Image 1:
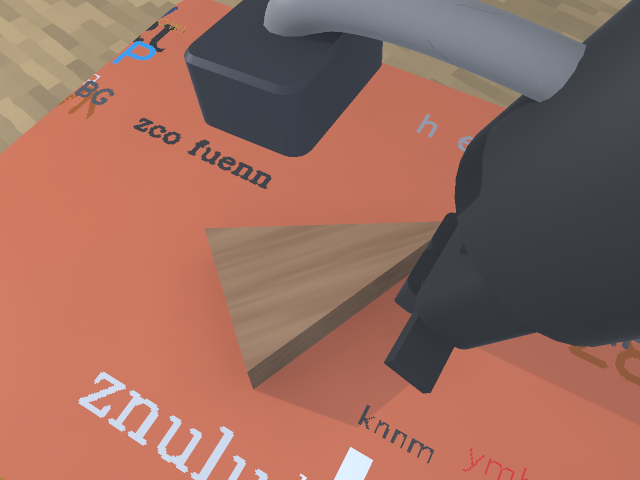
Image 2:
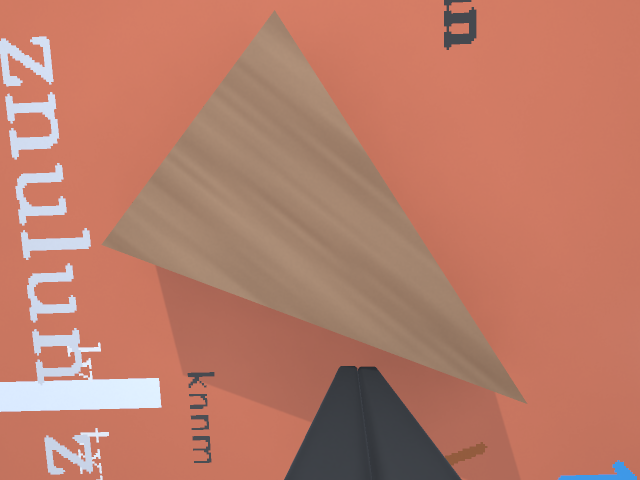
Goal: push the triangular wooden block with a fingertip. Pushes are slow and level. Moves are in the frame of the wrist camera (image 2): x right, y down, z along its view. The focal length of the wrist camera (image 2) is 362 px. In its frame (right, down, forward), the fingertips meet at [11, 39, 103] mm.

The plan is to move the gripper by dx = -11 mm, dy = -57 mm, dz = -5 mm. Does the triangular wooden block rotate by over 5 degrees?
Yes.

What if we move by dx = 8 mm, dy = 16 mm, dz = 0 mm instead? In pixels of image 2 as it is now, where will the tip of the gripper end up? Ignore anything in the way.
[384, 432]

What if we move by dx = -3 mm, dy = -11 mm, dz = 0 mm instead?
[347, 337]
